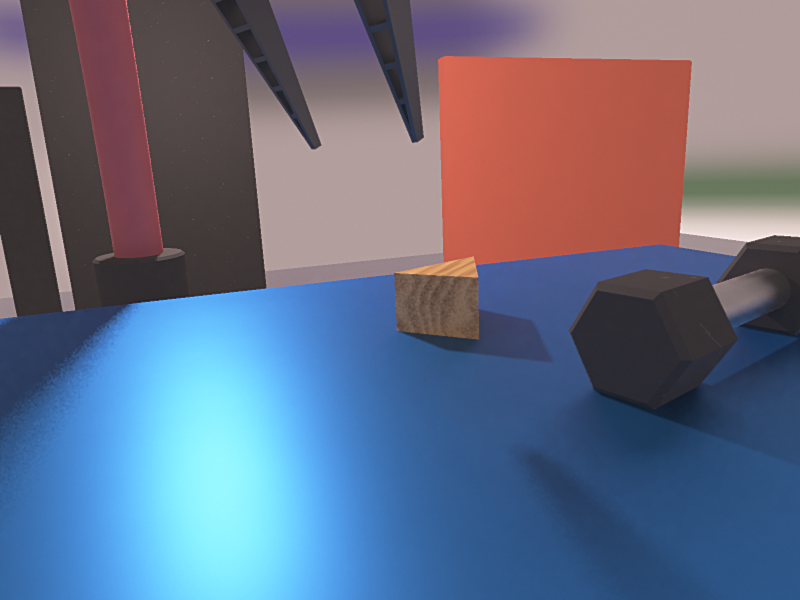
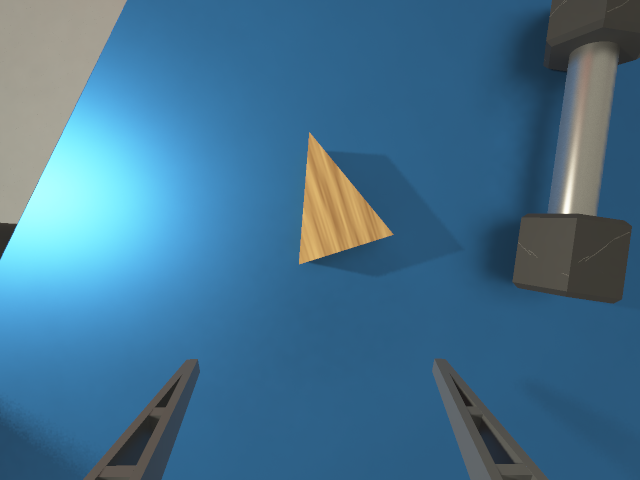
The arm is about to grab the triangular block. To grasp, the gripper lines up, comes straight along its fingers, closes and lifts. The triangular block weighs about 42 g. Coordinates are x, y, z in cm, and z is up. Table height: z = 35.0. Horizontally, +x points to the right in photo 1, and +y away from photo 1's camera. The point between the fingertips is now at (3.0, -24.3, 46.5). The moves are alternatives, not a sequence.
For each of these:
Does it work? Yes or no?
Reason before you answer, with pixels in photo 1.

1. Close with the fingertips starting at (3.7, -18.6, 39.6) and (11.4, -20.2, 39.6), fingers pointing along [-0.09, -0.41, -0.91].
Open fingertips: (385, 252) and (503, 251)
Their height above the table: 4.6 cm
Way in: clear.
Between the pads: nothing. They close 0.8 cm short of it.
Answer: No

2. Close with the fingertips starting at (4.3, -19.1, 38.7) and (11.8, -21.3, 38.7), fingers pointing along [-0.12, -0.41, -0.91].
Open fingertips: (393, 266) and (512, 268)
Their height above the table: 3.7 cm
Way in: clear.
The fingers overlap it by 0.2 cm from their tips.
They meet a corner or a slope.
That's too steep for friction to hold.
Answer: No

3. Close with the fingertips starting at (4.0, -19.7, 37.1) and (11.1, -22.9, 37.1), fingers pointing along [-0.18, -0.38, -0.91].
Open fingertips: (390, 292) and (507, 299)
Their height above the table: 2.1 cm
Way in: clear.
The fingers overlap it by 2.0 cm from their tips.
Width at the pads: 4.2 cm
Once gripped, the pads press on it about 20° from head-on.
Weight: about 42 g
Center of mass: (449, 297)
The pads can hold that.
Answer: Yes
